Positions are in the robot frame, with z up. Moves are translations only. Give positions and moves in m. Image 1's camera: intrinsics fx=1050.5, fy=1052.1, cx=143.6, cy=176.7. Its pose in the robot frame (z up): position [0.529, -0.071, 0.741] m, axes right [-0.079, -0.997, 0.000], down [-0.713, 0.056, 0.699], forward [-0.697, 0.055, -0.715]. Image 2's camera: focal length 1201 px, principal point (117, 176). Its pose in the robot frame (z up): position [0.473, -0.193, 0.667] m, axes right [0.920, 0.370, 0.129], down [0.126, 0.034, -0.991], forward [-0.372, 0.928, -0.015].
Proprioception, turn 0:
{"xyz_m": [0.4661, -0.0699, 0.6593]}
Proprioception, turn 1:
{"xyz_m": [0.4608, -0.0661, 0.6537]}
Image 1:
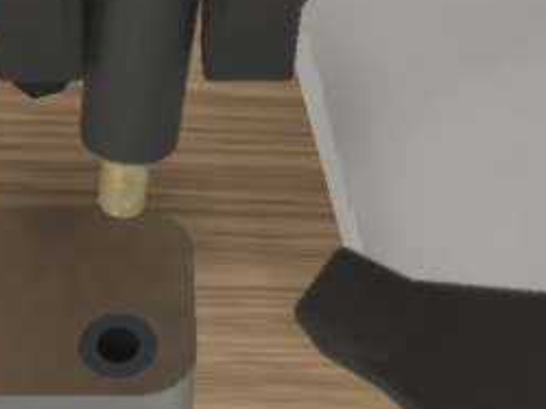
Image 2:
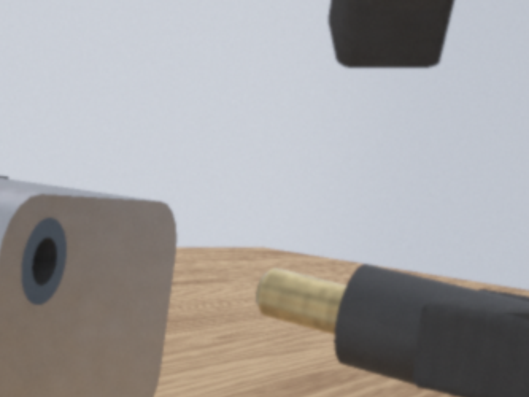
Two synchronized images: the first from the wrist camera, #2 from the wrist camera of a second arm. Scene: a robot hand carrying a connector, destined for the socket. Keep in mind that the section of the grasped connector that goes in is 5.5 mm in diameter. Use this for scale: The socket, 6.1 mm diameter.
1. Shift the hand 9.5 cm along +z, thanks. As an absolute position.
[0.4608, -0.0661, 0.7487]
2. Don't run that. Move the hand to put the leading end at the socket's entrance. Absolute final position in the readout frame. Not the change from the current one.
[0.4322, -0.0630, 0.6525]
